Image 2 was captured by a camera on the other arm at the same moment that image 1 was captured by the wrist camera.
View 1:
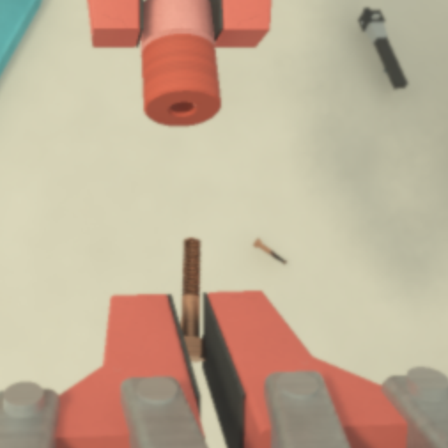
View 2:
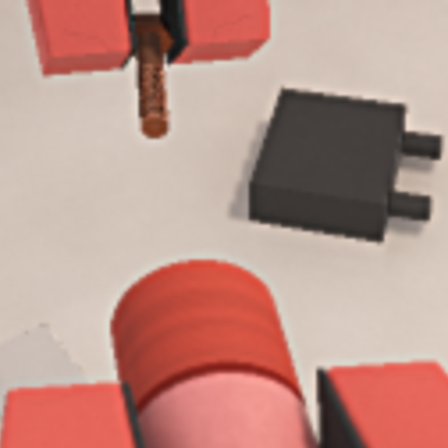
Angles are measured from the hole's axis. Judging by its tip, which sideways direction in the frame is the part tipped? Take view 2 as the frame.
Left
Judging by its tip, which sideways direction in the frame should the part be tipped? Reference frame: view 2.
Right
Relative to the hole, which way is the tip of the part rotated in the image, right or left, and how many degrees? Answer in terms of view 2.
Left, 5 degrees
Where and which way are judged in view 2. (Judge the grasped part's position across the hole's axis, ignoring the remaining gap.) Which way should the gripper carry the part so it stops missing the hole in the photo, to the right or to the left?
It should carry it to the left.
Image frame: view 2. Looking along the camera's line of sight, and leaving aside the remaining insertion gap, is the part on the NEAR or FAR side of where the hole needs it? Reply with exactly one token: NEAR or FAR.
NEAR
